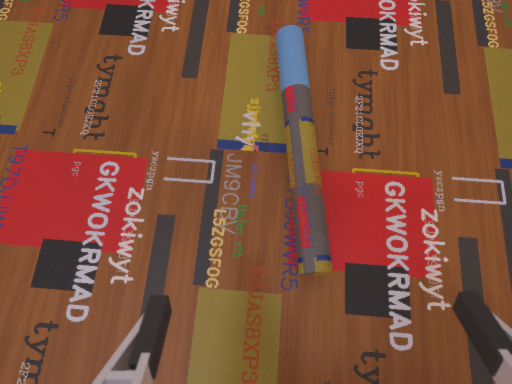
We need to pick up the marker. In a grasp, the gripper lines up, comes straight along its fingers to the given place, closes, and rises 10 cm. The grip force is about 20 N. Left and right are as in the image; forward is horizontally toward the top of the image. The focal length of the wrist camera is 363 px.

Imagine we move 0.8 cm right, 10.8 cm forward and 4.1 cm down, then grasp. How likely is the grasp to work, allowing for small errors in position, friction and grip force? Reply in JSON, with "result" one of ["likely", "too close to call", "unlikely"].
{"result": "unlikely"}

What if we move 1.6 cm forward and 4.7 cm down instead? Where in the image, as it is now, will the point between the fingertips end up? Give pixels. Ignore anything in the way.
(294, 264)
